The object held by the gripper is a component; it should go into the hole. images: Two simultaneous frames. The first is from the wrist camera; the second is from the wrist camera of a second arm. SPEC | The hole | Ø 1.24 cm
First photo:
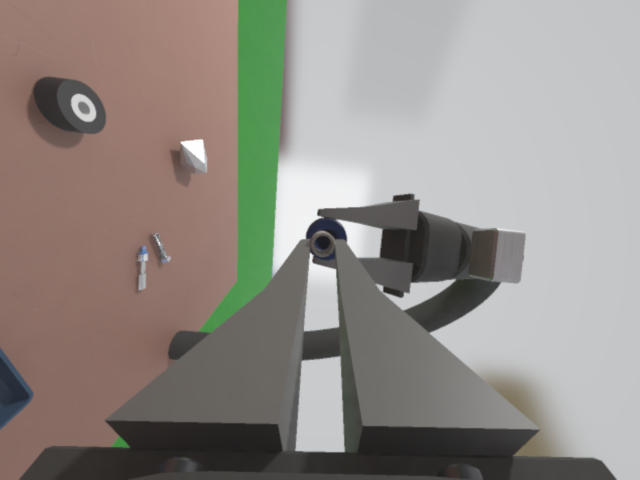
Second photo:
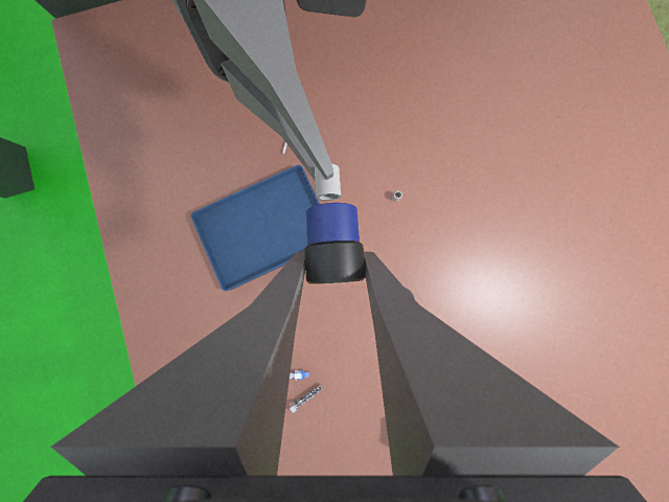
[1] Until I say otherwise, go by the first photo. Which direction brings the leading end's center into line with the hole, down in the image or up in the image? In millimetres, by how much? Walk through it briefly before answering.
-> Leading end at (321, 242), hole at (326, 239)
Gap along the axis ≈ 7.2 mm
Pushed straight in, it lands at (321, 241)
Its miss has a component of 1.2 px down in the image
Scale that way ≈ 1.73 px/mm
Offset = 1.2 / 1.73 = 0.7 mm
So: 0.7 mm up
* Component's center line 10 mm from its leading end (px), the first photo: (322, 243)
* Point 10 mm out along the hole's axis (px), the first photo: (326, 241)
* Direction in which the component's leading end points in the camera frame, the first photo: [-0.03, -0.08, 1.00]
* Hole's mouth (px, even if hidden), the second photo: (331, 210)
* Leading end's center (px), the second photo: (328, 197)
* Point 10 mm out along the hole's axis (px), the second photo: (330, 189)
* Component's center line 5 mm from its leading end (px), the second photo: (327, 187)
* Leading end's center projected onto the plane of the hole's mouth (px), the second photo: (329, 211)

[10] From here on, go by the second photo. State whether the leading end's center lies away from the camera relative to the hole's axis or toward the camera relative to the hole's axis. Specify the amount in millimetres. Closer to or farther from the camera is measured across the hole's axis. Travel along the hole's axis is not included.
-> 2.6 mm away

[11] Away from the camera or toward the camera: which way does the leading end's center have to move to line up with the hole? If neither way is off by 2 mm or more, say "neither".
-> Toward
